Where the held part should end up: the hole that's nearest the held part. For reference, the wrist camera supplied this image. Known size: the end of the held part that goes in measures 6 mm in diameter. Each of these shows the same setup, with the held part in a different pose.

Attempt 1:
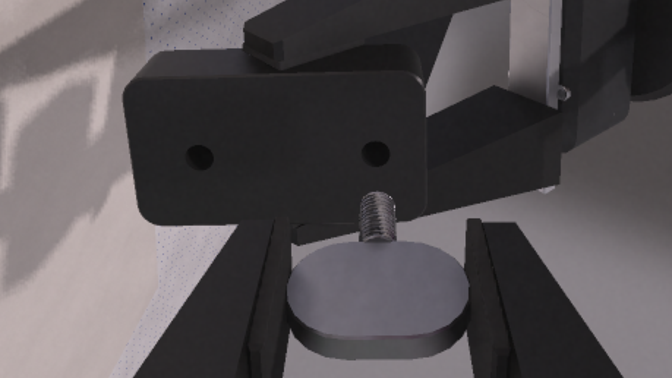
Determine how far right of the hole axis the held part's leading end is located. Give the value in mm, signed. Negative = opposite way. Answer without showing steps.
+0.4
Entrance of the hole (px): (375, 154)

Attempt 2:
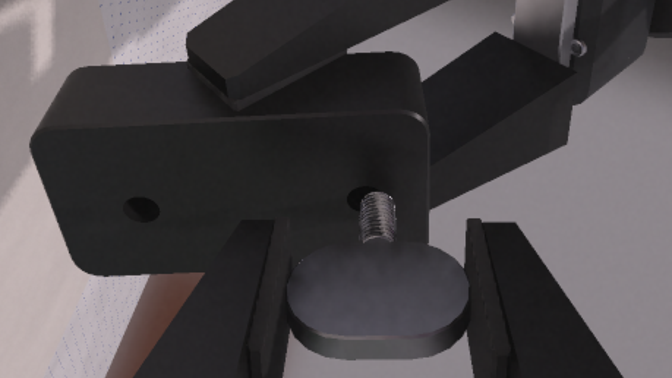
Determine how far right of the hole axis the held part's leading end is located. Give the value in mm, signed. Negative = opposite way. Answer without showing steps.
+2.1
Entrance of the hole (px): (365, 199)

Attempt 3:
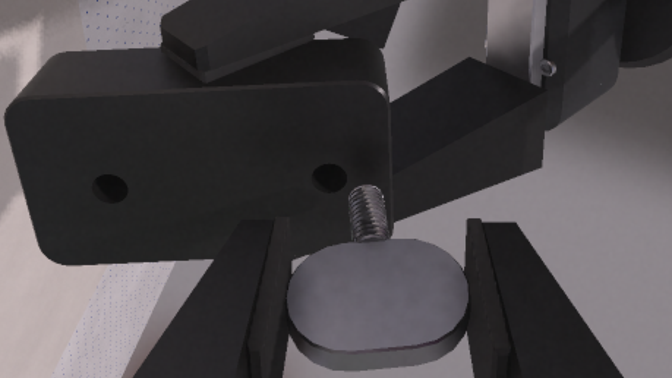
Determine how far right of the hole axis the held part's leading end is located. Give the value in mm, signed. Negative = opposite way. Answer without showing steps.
+6.1
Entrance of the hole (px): (329, 178)

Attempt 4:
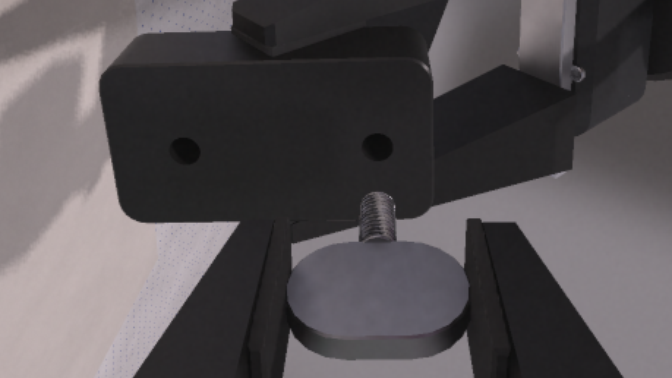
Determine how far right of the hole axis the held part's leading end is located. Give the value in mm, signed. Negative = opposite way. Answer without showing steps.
0.0
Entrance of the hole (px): (377, 147)

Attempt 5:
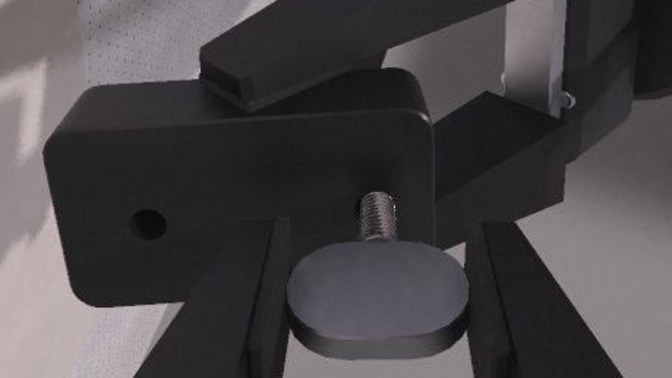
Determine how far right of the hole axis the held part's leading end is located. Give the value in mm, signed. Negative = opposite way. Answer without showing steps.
+1.0
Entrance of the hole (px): (372, 209)

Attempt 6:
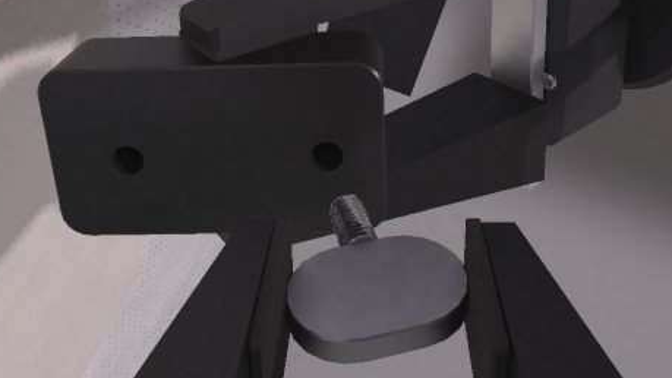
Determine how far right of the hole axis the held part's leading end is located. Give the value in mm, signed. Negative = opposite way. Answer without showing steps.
+4.2
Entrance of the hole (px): (327, 156)

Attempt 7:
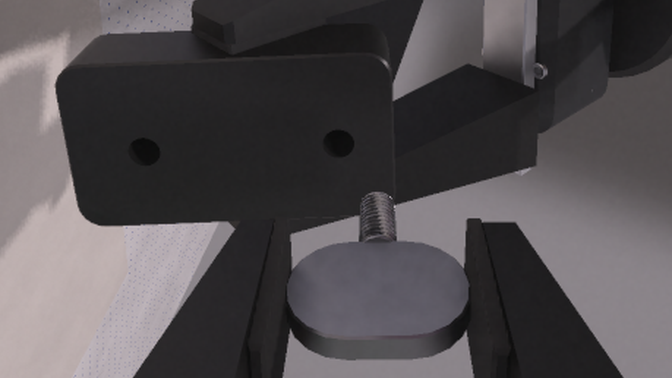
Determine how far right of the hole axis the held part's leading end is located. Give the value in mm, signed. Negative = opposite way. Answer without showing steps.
+6.9
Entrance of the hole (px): (338, 143)

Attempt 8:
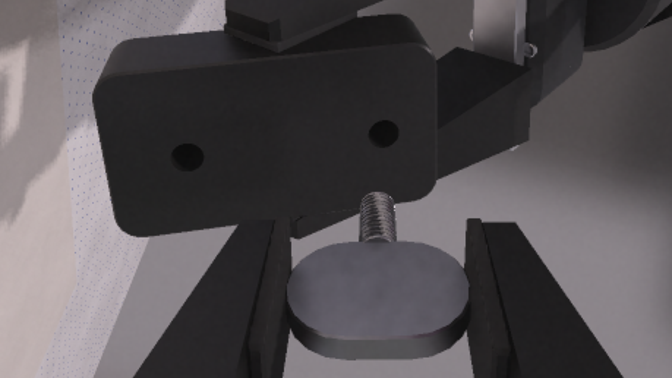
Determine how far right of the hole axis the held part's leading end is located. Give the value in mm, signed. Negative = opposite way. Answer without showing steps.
-5.1
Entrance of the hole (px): (383, 134)
